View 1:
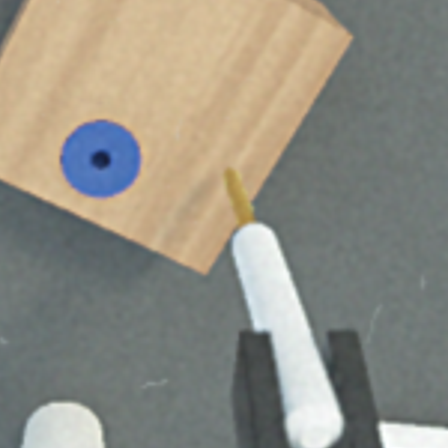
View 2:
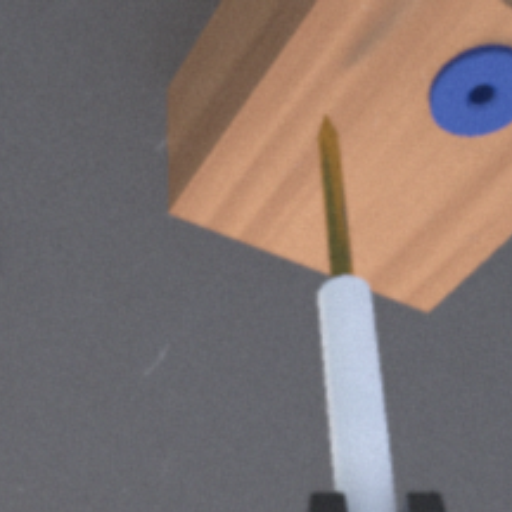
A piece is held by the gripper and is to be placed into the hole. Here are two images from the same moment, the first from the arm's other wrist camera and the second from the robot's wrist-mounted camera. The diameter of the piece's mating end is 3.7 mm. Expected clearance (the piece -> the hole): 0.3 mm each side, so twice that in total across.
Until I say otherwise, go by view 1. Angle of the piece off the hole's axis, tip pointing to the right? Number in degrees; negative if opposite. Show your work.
Tip at [227, 167]
50 mm back along its center line: [261, 267]
If it were straight, that would be at [260, 267]
The difference has a component of 1.0 px to the right
At about 5.66 px/mm, that's 1.0 / 5.66 = 0.2 mm
Its rear end leans asin(0.2 / 50) = 0° that way
Final answer: 0
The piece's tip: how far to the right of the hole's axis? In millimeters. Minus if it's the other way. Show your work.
Tip at [227, 167], hole at [101, 161]
Gap along the axis ≈ 4.0 mm
Pushed straight in, it lands at [225, 161]
Its miss has a component of 122.9 px to the right
Scale that way ≈ 4.55 px/mm
Offset = 122.9 / 4.55 = 27.0 mm
Final answer: 27.0
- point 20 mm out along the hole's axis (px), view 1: [101, 195]
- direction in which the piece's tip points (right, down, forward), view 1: [0.00, -0.53, 0.85]
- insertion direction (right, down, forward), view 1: [0.00, -0.53, 0.85]
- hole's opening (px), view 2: [482, 97]
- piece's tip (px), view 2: [325, 114]
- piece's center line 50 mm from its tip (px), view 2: [349, 342]
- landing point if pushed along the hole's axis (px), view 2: [323, 99]
